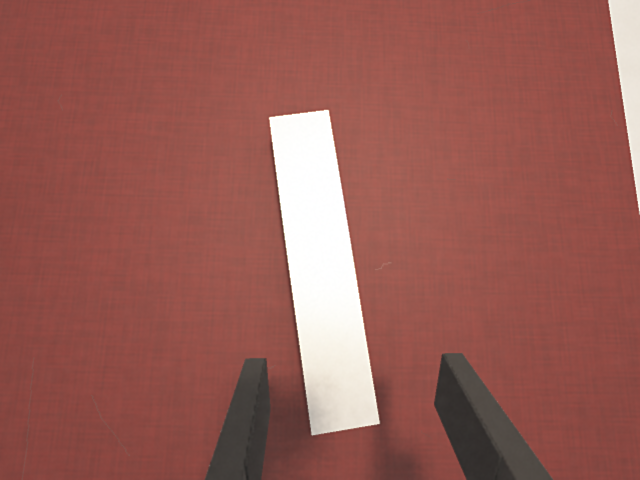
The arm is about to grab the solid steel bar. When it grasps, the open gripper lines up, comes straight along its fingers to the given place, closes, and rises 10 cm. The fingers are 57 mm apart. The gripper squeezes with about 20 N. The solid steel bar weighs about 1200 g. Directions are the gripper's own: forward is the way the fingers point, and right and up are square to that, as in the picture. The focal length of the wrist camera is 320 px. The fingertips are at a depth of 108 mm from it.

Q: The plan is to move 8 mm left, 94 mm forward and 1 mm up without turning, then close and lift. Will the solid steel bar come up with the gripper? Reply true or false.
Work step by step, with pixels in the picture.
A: Open fingertips: [273, 262] and [367, 260]
Their height above the table: 10 mm
Way in: clear.
The fingers overlap it by 22 mm from their tips.
Width at the pads: 39 mm
Once gripped, the pads press on it about 5° from head-on.
Weight: about 1200 g
Center of mass: [320, 261]
The pads can hold that.
Answer: true
